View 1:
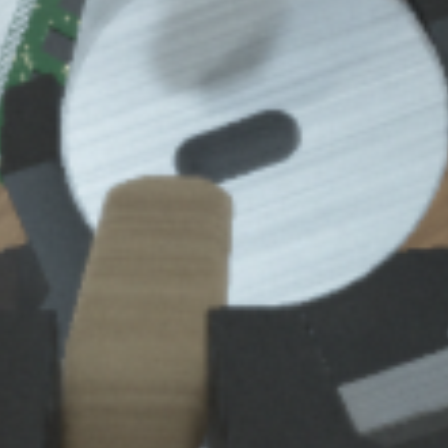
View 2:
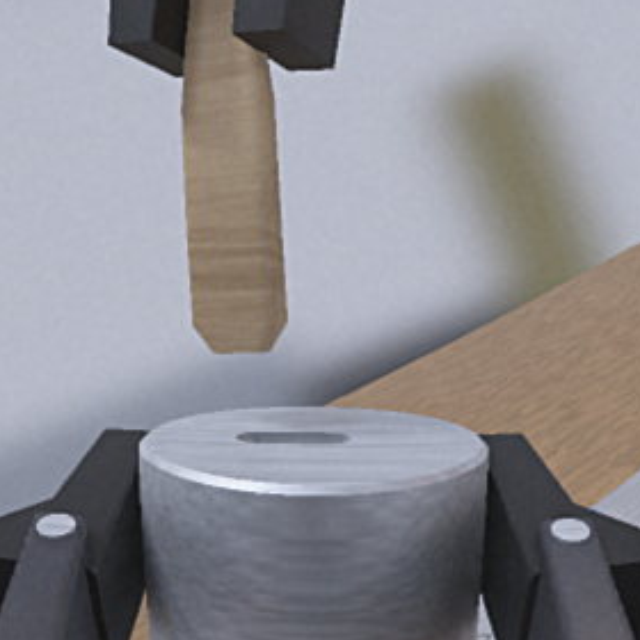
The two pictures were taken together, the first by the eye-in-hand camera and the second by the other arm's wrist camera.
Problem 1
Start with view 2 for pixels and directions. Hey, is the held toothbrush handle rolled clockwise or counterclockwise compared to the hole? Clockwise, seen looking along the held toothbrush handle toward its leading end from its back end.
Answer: clockwise
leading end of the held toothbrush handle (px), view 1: (171, 188)
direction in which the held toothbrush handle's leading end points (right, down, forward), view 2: [0.06, 1.00, -0.03]
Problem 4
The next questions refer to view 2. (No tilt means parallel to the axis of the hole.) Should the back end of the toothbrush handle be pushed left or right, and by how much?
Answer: Right, 4°
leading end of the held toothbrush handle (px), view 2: (241, 352)
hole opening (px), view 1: (237, 149)
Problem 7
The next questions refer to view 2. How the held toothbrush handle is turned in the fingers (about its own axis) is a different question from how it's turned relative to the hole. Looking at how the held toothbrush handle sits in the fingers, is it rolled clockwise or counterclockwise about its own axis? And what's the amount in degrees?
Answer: 0°
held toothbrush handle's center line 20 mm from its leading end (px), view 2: (232, 211)
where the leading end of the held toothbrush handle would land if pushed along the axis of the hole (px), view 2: (241, 432)
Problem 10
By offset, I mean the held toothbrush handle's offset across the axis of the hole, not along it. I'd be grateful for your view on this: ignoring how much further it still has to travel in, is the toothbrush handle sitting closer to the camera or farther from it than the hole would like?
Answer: farther
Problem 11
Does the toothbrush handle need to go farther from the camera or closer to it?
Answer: Closer to the camera, by 3.3 mm.
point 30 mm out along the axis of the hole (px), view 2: (295, 222)
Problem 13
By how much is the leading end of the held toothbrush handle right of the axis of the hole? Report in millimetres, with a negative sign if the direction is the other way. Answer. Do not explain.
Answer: -7.4
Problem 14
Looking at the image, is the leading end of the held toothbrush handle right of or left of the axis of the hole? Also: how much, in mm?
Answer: 7.4 mm left
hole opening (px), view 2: (293, 437)
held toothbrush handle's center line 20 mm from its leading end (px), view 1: (157, 275)
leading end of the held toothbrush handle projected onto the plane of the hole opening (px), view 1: (171, 149)
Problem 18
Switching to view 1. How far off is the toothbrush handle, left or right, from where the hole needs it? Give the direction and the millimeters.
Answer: 8.1 mm left
